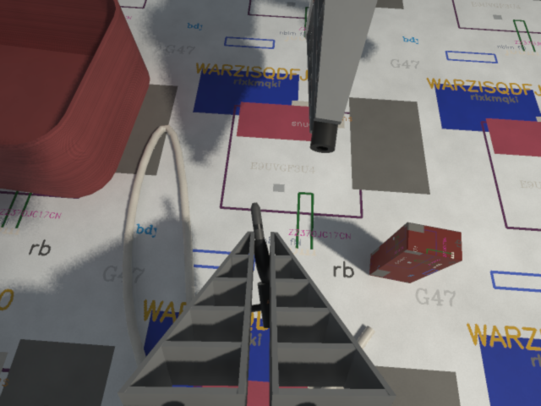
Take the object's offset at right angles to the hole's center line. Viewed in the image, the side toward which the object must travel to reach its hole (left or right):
Right

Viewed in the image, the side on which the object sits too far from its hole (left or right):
Left

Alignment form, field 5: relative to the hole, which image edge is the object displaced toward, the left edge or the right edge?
Left edge

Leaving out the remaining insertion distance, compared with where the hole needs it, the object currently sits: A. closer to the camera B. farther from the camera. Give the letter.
B

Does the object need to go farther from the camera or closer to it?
Closer to the camera, by 8 mm.

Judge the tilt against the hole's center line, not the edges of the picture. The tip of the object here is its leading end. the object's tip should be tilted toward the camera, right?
no

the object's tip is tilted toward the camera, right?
yes

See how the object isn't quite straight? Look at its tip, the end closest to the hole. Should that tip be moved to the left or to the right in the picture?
Right

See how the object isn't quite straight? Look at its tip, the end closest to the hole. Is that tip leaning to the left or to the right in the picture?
Left
